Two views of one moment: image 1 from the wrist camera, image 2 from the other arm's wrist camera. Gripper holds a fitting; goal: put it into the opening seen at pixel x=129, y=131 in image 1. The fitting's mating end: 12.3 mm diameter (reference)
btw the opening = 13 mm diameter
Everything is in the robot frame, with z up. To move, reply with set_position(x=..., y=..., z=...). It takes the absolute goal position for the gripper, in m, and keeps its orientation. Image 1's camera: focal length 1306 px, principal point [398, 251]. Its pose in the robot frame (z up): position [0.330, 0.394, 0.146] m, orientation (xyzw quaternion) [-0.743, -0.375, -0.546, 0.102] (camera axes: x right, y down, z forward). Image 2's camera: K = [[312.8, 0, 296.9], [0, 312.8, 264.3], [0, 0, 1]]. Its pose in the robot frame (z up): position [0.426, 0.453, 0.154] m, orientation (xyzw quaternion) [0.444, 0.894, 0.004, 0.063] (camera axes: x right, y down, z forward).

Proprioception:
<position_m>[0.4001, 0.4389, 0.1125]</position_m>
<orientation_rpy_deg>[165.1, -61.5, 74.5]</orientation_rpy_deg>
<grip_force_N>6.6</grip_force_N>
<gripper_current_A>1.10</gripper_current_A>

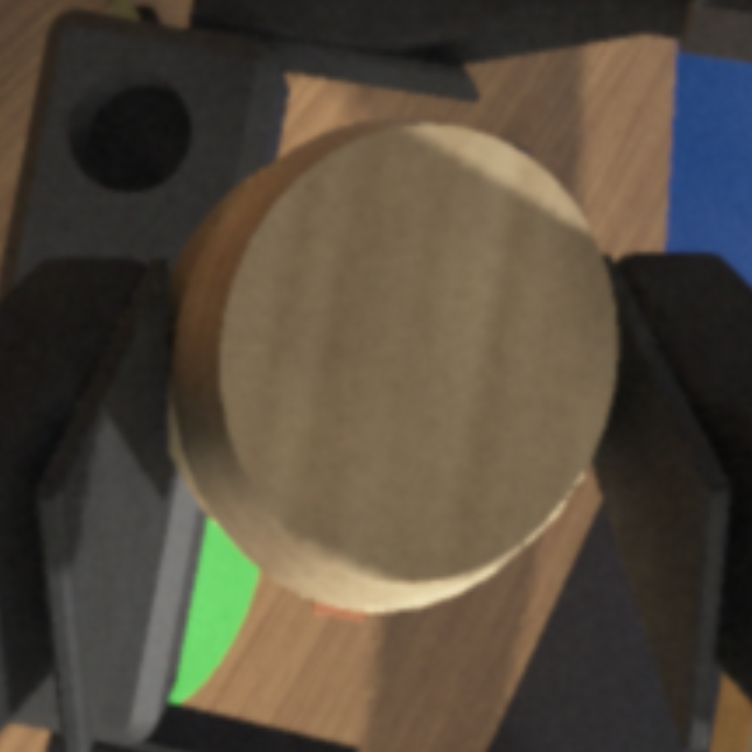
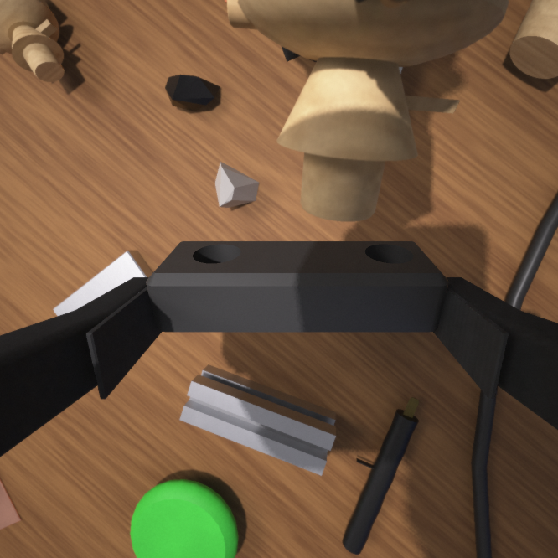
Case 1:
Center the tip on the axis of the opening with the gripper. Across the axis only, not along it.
set_position(x=0.3818, y=0.4448, z=0.0842)

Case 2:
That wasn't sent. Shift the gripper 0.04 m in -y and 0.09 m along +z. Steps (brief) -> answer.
Now at [0.4001, 0.4389, 0.1125]
Move by [0.0000, -0.0400, 0.0900]
x: 0.4001 + 0.0000 = 0.4001
y: 0.4389 - 0.0400 = 0.3989
z: 0.1125 + 0.0900 = 0.2025
Answer: set_position(x=0.4001, y=0.3989, z=0.2025)

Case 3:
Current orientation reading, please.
[165.1, -61.5, 74.5]
